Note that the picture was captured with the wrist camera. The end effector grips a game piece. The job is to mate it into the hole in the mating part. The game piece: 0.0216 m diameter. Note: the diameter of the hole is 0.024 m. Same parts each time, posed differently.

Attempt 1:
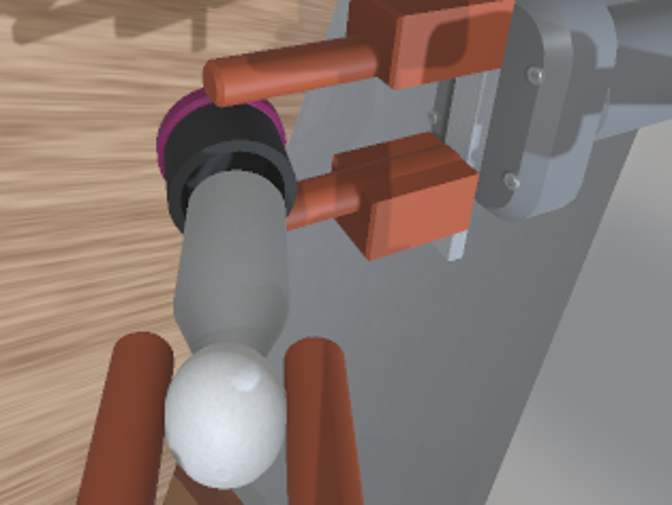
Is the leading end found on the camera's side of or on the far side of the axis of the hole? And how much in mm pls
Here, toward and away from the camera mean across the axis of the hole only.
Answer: Far side, 0.4 mm
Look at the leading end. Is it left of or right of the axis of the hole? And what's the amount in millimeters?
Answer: 0.0 mm
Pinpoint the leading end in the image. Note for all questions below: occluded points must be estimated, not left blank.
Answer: (236, 209)
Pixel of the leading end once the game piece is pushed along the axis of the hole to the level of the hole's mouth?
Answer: (233, 197)

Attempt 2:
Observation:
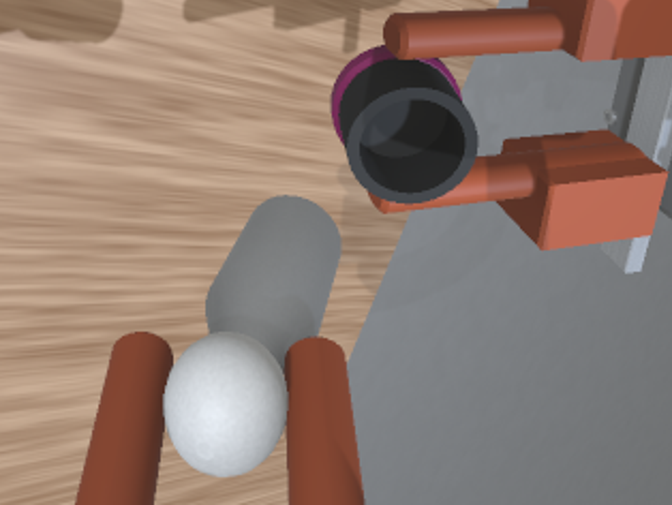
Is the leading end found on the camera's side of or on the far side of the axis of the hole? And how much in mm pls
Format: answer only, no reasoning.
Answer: Far side, 11.2 mm
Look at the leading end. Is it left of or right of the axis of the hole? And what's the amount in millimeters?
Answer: Left, 30.5 mm
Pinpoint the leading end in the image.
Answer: (293, 239)
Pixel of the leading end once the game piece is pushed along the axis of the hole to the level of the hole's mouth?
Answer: (291, 214)

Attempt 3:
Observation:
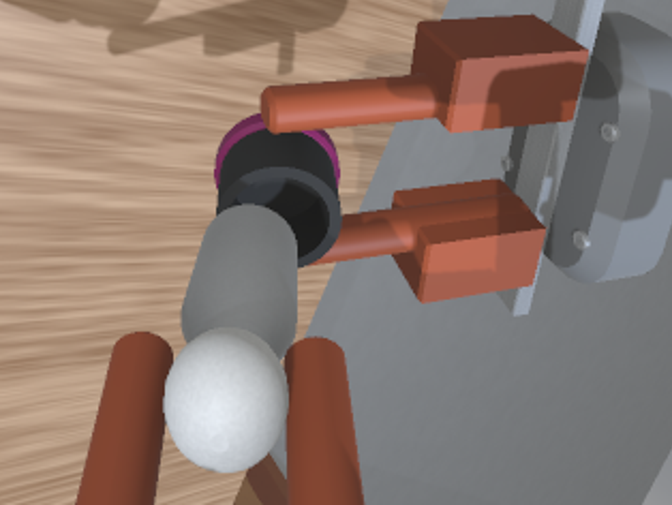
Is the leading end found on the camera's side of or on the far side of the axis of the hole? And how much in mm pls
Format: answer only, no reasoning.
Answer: Far side, 1.4 mm
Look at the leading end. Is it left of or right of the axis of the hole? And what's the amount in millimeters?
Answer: Left, 6.8 mm
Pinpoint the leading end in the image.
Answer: (249, 249)
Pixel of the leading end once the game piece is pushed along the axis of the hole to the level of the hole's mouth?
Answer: (250, 225)
